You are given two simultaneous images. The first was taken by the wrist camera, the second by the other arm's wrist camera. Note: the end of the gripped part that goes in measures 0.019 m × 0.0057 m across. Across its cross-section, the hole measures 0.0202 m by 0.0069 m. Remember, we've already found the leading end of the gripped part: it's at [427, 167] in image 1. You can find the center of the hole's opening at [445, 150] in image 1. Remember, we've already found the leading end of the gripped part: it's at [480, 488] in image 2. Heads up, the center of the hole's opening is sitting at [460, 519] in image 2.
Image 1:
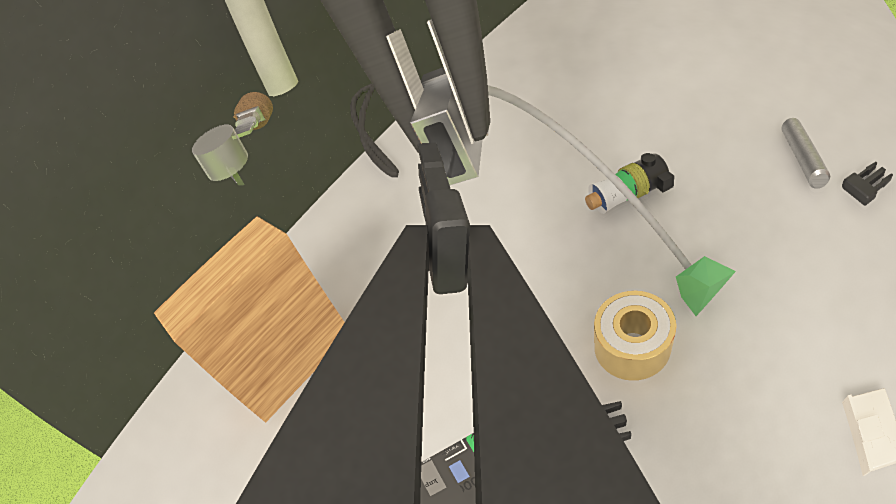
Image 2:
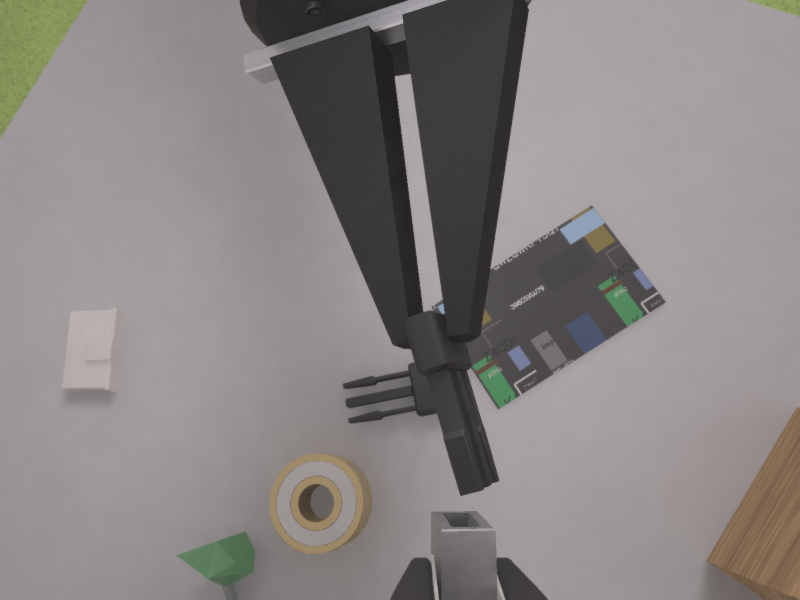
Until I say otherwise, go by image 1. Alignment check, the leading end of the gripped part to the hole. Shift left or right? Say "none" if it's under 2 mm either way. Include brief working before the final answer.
Tip at [427, 167], hole at [445, 150]
Gap along the axis ≈ 7.3 mm
Pushed straight in, it lands at [430, 155]
Its miss has a component of 12.8 px left
Scale that way ≈ 3.15 px/mm
Offset = 12.8 / 3.15 = 4.1 mm
Final answer: right

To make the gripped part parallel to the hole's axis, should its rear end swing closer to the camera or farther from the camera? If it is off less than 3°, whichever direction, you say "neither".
farther

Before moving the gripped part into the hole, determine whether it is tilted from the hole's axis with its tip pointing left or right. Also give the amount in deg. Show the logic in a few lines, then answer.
Tip at [427, 167]
30 mm back along its center line: [442, 225]
If it were straight, that would be at [410, 228]
The difference has a component of 30.0 px right
At about 3.87 px/mm, that's 30.0 / 3.87 = 7.8 mm
Its rear end leans asin(7.8 / 30) = 15° that way, so its tip points left
Final answer: 15° left

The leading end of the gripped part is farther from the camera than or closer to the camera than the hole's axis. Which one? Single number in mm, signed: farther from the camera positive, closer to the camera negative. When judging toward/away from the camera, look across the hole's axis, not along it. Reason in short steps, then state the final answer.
Image 1: tip at [427, 167], hole at [445, 150]
Image 2: tip at [480, 488], hole at [460, 519]
Let g be the gap along the axis, d the offset away from image 1's camera, and s the offset to the right in image 1
s ≈ -4.1 mm
In image 1 it looks 6.2 mm out along the axis: 0.51 g + 0.86 d + 0.02 s = 6.2
In image 2 it looks 7.3 mm out along the axis: 0.99 g + 0.14 d + 0.08 s = 7.3
Solving: g = 7.3 mm, d = 3.0 mm
Final answer: 3.0

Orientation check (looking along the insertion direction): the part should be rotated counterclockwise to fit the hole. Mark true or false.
True

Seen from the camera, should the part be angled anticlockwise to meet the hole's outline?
Yes
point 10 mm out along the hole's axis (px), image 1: [441, 167]
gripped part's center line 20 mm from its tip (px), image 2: [457, 408]
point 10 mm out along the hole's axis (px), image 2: [460, 477]
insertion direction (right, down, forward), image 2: [0.01, 0.99, -0.15]
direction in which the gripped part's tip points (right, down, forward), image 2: [0.27, 0.94, -0.22]
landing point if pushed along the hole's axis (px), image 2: [481, 519]

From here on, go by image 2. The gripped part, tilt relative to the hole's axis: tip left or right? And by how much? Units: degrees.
15° right

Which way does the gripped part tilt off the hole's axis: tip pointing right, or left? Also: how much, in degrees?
15° right
